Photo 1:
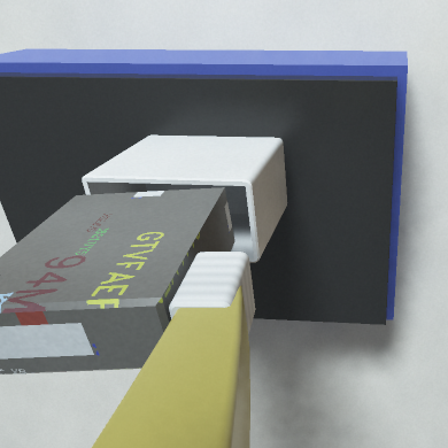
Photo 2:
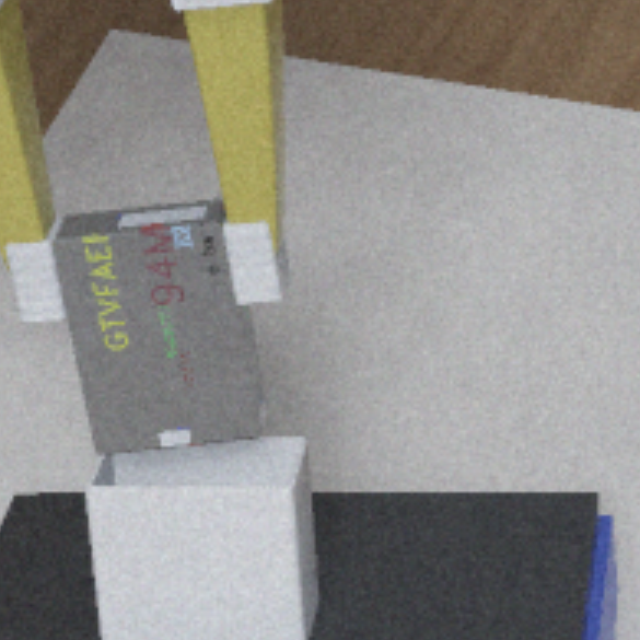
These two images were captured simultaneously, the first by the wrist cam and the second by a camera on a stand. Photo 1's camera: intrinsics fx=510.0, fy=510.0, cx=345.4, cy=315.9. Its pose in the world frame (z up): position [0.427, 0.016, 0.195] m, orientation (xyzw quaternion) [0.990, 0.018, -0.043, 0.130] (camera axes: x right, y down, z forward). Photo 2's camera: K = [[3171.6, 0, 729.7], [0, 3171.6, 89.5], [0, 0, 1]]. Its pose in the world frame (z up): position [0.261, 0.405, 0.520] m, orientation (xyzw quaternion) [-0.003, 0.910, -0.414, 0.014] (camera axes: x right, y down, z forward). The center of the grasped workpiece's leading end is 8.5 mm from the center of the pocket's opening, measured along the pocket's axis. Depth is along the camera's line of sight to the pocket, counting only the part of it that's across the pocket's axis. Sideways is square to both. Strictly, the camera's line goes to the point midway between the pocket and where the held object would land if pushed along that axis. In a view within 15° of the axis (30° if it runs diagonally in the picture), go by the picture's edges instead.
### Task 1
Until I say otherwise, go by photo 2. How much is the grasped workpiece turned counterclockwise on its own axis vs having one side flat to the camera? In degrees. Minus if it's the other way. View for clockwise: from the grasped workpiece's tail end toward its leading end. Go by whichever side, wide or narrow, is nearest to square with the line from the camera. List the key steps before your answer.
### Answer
Across its leading end, its midline runs from (105, 441) to (260, 425)
Square to the camera, that would run from (104, 449) to (260, 417)
So it's rolled about 13° clockwise
Answer: -13
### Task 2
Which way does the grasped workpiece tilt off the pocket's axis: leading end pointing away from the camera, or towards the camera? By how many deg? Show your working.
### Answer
If it were straight, the grasped workpiece would be seen about 62° from end-on
It's seen about 63° from end-on
Its tail end leans 63 - 62 = 1° away from the camera, so its leading end points towards the camera
Answer: 1 degree towards
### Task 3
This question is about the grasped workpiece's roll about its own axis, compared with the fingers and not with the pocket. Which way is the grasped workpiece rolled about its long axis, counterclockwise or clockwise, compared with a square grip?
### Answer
Counterclockwise
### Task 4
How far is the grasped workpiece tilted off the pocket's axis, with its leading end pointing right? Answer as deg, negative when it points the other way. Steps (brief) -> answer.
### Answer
Leading end at (183, 433)
30 mm back along its center line: (154, 287)
If it were straight, that would be at (169, 287)
The difference has a component of 15.1 px left
At about 5.62 px/mm, that's 15.1 / 5.62 = 2.7 mm
Its tail end leans asin(2.7 / 30) = 5° that way, so its leading end points right
Answer: 5
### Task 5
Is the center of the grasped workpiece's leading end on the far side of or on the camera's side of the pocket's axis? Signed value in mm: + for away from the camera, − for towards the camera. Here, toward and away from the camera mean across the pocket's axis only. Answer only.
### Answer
-4.1
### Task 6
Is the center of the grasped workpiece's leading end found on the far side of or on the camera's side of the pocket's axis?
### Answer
Camera's side
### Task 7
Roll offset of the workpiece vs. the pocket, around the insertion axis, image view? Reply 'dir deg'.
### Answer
ccw 3
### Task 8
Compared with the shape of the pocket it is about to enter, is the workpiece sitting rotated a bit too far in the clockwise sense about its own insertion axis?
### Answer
No
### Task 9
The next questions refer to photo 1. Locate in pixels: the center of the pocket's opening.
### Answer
(172, 221)
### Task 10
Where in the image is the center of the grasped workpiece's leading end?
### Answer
(158, 217)
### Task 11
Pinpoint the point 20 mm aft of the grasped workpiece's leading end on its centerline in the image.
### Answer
(124, 261)
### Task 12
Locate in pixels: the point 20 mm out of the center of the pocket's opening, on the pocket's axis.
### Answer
(134, 261)
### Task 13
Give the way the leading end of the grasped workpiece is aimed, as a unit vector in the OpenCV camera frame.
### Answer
[0.00, -0.56, 0.83]
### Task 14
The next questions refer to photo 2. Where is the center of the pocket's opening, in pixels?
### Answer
(197, 461)
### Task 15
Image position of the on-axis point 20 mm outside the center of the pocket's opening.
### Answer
(188, 366)
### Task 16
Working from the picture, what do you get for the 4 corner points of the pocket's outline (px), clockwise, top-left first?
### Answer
(111, 439), (300, 439), (286, 485), (91, 485)
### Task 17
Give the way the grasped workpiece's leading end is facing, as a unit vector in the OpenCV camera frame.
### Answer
[0.11, 0.92, 0.38]
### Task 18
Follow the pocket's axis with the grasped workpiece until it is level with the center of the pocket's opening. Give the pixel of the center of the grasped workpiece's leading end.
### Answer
(186, 473)
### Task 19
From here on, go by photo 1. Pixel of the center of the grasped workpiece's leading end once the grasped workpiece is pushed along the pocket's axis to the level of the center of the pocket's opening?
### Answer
(173, 202)
